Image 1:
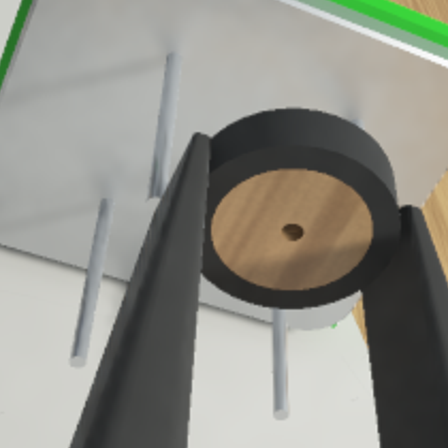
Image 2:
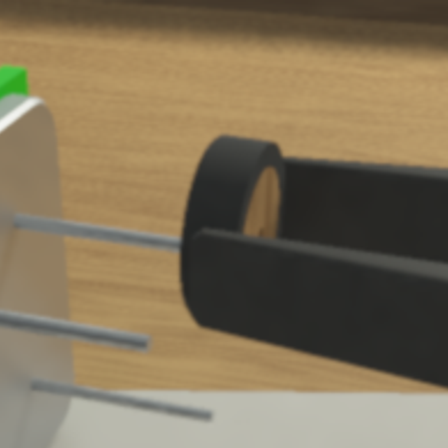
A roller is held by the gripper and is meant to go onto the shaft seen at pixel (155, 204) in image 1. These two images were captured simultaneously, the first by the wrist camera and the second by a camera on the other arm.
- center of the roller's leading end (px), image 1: (292, 189)
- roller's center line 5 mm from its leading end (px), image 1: (292, 211)
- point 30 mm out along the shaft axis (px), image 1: (137, 347)
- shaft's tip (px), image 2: (149, 344)
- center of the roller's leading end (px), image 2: (207, 228)
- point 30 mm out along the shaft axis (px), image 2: (315, 372)
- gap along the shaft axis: 5.1 mm
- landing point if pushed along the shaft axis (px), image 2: (180, 224)
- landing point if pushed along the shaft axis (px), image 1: (291, 169)
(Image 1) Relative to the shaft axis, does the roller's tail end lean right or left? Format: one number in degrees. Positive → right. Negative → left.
-1
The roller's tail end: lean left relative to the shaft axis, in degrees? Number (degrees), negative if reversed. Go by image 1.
1
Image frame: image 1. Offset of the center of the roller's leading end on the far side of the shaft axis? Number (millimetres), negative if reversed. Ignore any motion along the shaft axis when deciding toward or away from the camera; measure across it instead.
-8.3
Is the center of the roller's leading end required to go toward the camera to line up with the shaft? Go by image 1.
no
